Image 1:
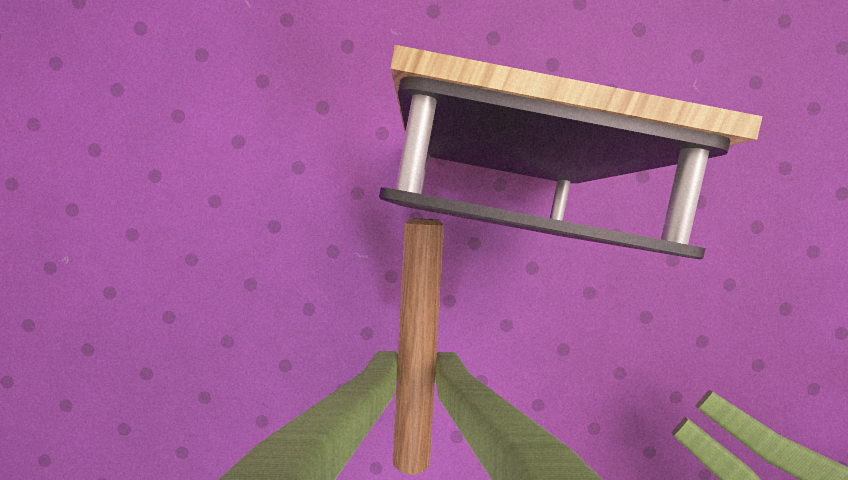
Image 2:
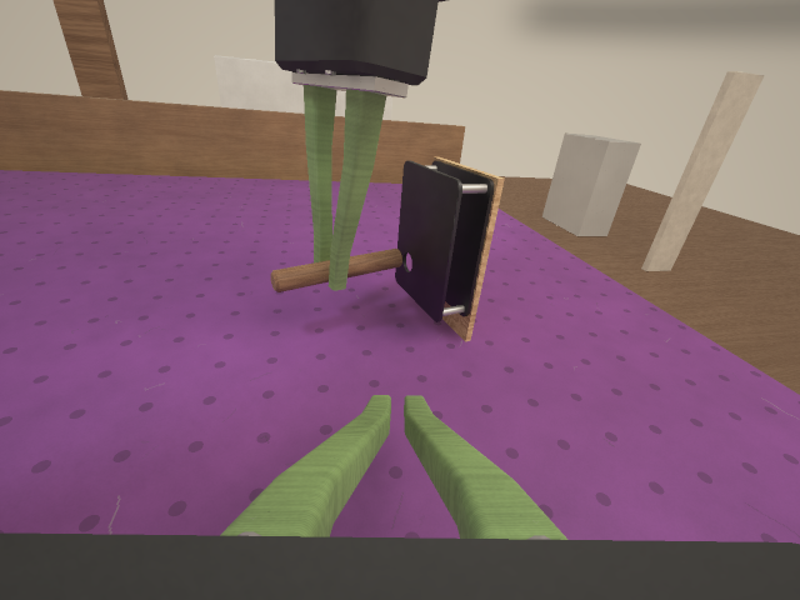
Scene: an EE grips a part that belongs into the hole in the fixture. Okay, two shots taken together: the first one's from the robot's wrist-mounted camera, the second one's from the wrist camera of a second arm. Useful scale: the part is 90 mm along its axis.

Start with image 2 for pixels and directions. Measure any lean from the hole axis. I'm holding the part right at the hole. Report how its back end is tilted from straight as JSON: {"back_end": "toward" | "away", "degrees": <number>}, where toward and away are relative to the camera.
{"back_end": "toward", "degrees": 6.5}
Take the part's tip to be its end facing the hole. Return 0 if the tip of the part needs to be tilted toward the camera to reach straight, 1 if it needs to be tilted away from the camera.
0
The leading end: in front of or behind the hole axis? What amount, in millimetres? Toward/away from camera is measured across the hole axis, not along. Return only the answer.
behind, 6.7 mm
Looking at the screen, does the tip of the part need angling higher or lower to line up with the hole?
Lower
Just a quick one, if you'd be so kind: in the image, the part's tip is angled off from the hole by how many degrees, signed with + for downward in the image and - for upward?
-3.9°
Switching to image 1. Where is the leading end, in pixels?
(424, 219)
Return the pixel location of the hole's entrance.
(448, 214)
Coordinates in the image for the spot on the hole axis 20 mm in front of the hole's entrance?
(437, 270)
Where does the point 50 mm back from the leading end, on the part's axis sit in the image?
(416, 359)
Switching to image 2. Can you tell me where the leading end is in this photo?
(399, 257)
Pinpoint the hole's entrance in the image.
(407, 262)
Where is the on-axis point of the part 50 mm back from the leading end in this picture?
(334, 270)
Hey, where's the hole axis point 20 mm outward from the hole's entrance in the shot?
(381, 265)
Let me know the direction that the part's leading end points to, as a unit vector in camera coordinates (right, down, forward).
[0.83, -0.22, 0.51]
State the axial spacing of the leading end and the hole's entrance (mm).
3.0 mm
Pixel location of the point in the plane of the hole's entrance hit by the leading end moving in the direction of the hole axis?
(402, 257)
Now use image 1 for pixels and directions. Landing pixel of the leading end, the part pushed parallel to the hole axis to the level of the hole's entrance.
(426, 210)
